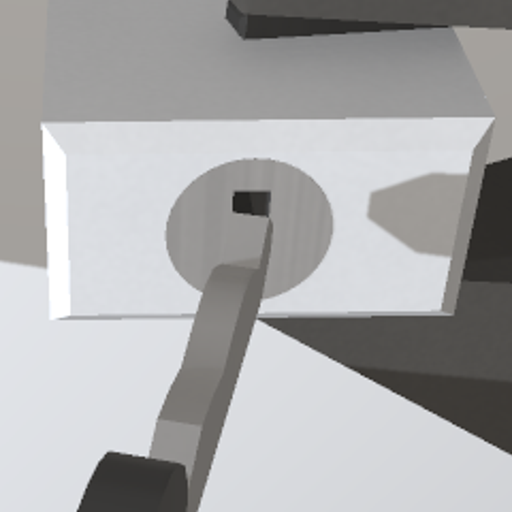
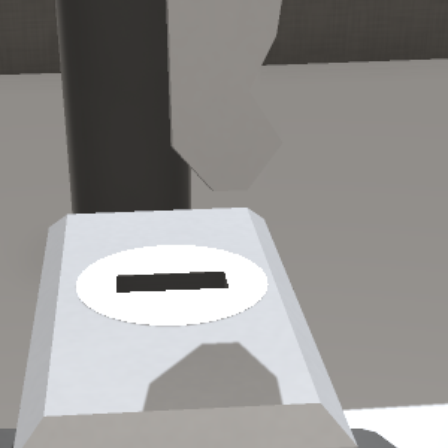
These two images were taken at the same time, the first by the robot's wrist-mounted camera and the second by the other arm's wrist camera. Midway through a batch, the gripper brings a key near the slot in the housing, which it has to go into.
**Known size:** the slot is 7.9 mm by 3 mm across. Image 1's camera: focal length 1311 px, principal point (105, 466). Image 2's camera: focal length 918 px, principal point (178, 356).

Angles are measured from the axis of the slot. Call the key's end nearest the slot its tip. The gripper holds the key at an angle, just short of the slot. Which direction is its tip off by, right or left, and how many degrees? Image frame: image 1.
Right, 15 degrees

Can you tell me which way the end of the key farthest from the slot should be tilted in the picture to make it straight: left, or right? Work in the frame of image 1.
Right

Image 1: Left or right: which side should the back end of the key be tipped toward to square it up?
Right

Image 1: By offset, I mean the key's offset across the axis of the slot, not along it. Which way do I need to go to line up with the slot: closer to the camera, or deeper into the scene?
Deeper into the scene.

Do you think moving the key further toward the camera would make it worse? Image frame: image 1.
Yes

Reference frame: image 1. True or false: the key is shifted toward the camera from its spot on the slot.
True

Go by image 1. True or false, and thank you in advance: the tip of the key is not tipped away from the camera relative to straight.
False

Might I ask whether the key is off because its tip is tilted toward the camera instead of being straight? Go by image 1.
No
